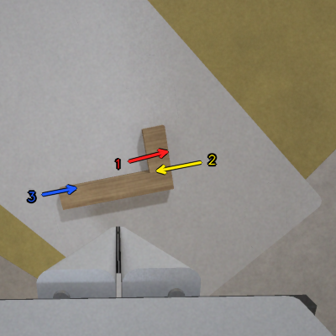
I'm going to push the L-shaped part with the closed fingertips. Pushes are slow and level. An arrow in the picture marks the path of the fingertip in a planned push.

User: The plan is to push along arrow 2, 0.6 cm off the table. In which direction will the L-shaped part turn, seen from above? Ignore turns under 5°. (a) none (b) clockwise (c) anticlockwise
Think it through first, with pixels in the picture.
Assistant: The push goes from (200, 162) to (157, 170).
In the picture, it goes mostly left.
The center of mass is at (126, 177).
The push's line passes through the center of mass.
Pushing left, through the center of mass, slides it with almost no turn.
Answer: a
